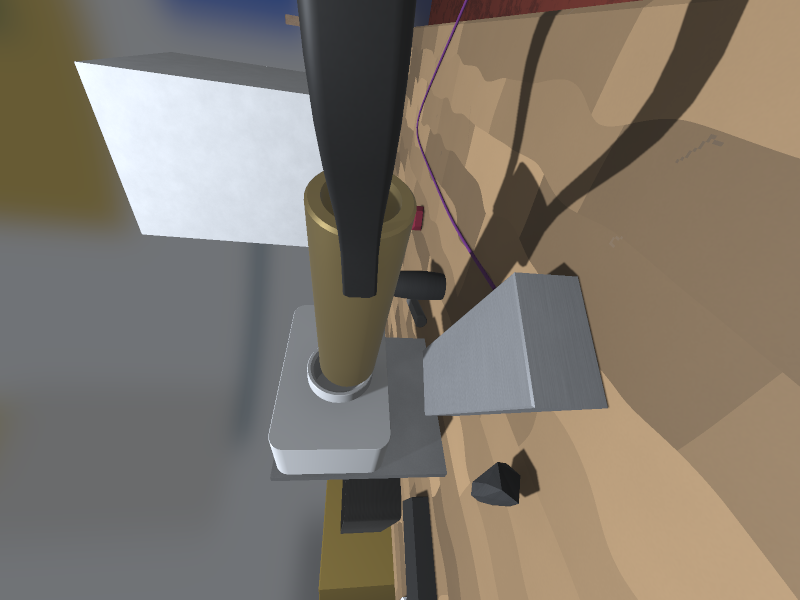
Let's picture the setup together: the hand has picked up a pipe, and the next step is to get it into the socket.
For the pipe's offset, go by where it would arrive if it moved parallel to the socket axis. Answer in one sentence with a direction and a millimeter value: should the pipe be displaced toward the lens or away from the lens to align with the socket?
It should be displaced 3.6 mm away from the lens.

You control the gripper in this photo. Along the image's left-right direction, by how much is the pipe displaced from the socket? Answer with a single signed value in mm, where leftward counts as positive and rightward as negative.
-4.3 mm

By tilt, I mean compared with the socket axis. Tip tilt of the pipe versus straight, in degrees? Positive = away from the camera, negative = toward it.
+12°

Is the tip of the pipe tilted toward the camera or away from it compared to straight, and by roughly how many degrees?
Away from the camera, 12°

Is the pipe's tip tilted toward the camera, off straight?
No.
